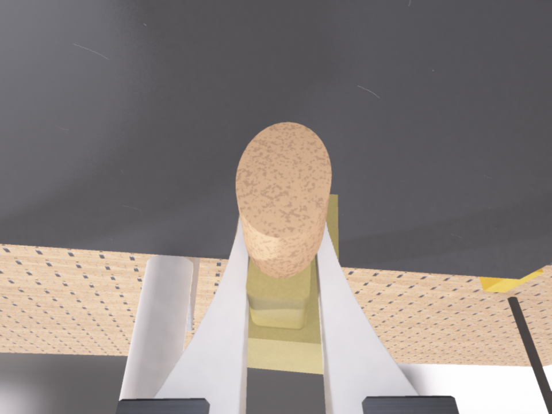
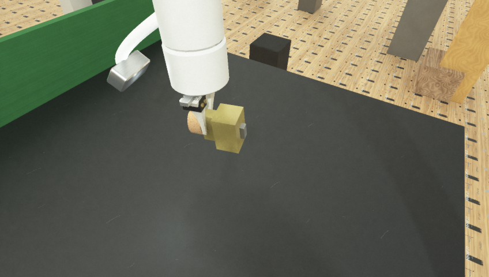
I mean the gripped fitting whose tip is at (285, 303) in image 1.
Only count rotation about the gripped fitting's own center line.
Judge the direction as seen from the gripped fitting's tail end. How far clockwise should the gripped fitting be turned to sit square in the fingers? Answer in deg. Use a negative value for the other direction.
-6
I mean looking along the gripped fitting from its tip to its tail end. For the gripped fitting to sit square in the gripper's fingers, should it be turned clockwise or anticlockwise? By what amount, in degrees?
clockwise, 6°
